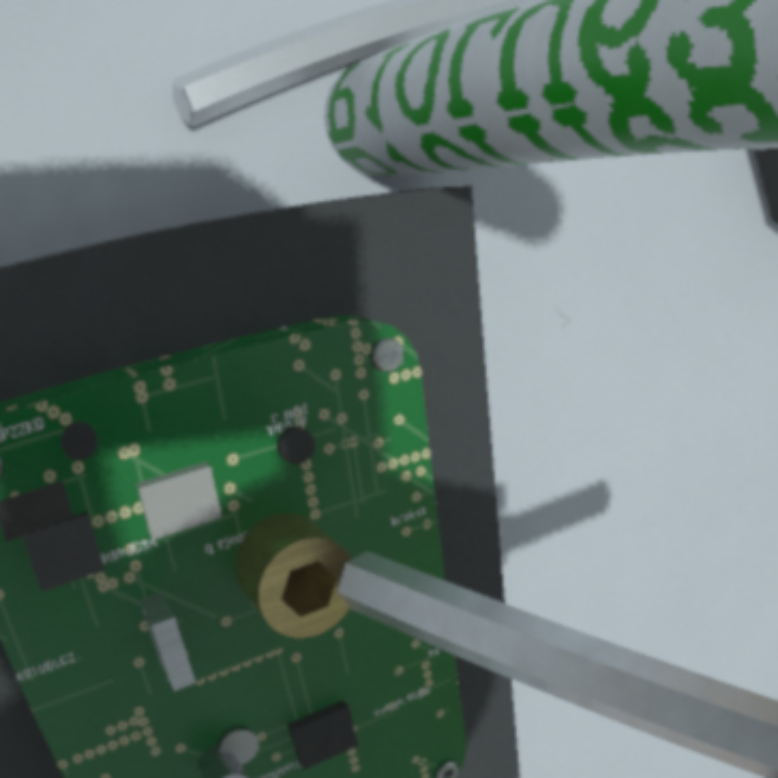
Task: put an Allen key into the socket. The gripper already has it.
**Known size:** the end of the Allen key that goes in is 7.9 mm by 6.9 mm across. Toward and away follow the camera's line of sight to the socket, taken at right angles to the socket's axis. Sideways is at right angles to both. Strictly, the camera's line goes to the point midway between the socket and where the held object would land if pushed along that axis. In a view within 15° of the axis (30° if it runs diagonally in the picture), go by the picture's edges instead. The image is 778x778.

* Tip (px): (356, 579)
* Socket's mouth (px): (309, 589)
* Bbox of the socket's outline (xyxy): [281, 561, 336, 616]
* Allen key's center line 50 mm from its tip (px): (715, 719)
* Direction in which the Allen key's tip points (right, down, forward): [-0.83, -0.25, 0.50]
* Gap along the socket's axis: 2 mm
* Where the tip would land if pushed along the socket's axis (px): (349, 572)
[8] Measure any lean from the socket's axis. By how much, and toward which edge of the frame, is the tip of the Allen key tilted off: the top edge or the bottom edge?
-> 15° toward the bottom edge
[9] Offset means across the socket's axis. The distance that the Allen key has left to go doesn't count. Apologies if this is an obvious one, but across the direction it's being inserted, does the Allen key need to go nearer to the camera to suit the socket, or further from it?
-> nearer
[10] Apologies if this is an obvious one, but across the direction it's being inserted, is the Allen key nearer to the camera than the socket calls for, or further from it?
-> further
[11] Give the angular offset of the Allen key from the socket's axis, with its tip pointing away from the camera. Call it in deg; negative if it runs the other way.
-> -14
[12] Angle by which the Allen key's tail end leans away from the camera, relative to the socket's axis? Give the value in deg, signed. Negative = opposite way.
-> 14
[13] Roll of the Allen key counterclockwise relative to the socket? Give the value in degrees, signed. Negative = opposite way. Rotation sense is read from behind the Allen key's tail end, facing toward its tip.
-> -3
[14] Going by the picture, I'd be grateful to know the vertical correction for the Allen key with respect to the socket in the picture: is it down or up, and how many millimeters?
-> Down, 5 mm
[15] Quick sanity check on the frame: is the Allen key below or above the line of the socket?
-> Above
